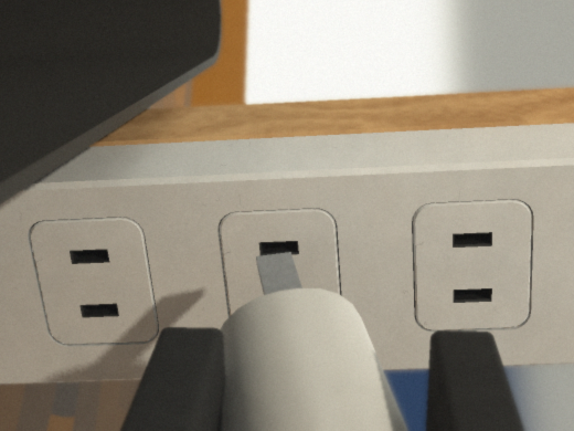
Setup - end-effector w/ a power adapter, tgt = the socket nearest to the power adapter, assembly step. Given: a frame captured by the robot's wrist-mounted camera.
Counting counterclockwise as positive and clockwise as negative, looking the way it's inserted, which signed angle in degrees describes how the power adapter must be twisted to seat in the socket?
4°

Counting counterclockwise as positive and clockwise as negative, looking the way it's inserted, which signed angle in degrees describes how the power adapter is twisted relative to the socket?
-4°

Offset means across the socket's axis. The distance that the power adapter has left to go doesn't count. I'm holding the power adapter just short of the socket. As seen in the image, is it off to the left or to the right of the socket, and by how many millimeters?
To the left, 1.1 mm

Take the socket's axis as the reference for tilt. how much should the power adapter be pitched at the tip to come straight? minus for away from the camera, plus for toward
-2°

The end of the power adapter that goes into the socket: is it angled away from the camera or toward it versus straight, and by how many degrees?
Toward the camera, 2°

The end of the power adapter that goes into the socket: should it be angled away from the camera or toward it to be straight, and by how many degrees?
Away from the camera, 2°

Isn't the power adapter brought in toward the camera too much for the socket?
Yes

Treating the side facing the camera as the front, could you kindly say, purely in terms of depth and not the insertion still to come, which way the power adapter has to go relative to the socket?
Toward the back

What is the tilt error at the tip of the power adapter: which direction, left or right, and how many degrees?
Left, 15°

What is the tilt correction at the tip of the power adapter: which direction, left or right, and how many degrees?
Right, 15°

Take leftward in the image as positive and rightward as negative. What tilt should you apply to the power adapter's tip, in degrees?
-15°
